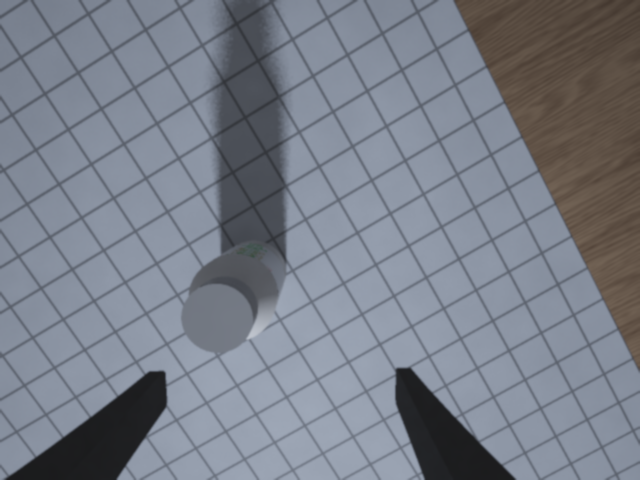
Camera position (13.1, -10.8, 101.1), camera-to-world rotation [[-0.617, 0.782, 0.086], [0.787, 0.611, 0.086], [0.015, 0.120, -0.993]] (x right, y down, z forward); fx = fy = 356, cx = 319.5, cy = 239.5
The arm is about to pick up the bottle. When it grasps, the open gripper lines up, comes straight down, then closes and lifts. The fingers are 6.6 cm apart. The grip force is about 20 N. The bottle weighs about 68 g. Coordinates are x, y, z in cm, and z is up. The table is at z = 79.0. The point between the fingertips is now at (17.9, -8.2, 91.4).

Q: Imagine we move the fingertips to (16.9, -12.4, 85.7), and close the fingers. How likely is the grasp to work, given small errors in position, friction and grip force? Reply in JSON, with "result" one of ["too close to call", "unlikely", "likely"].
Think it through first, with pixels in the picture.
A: Open fingertips: (155, 243) and (307, 242)
Their height above the table: 6.7 cm
Way in: clear.
Between the pads: nothing. They close 0.6 cm to the side of it.
Answer: {"result": "unlikely"}
